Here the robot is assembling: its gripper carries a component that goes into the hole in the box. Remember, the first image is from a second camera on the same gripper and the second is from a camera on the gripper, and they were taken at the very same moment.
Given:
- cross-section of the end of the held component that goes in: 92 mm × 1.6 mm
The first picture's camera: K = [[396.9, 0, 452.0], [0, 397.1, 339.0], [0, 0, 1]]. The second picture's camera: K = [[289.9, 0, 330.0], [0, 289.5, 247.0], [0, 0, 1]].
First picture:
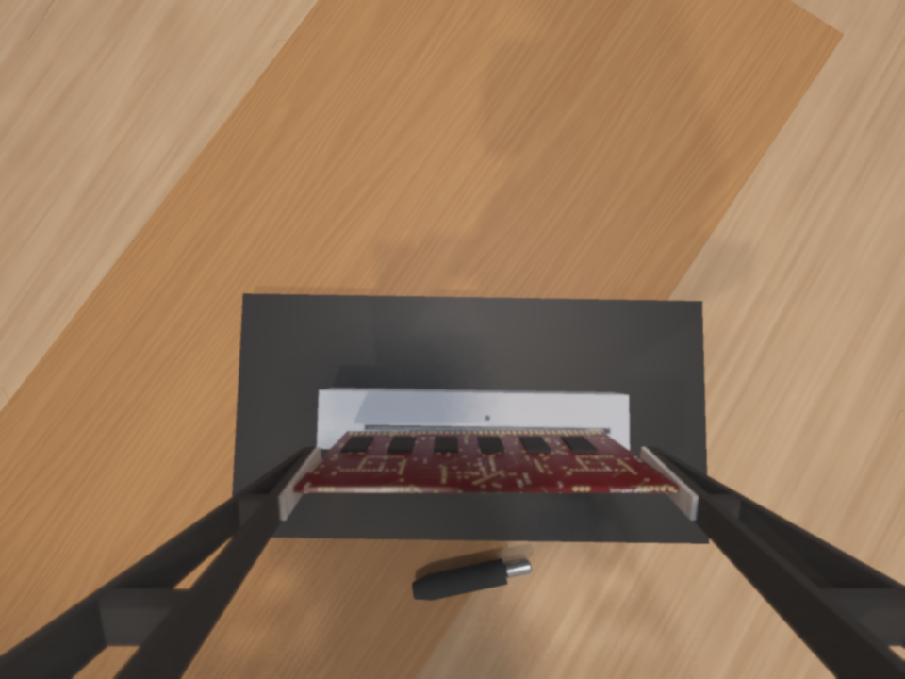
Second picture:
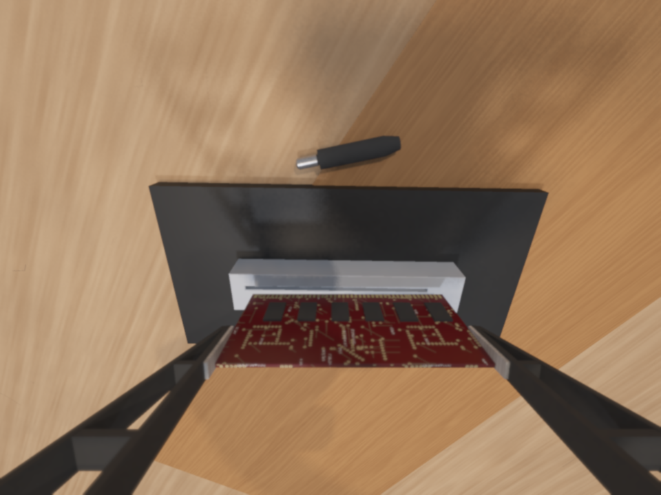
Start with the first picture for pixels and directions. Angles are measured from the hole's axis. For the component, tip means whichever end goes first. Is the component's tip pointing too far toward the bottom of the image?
No
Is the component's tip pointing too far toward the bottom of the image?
No
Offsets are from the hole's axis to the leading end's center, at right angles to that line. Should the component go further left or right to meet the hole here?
right
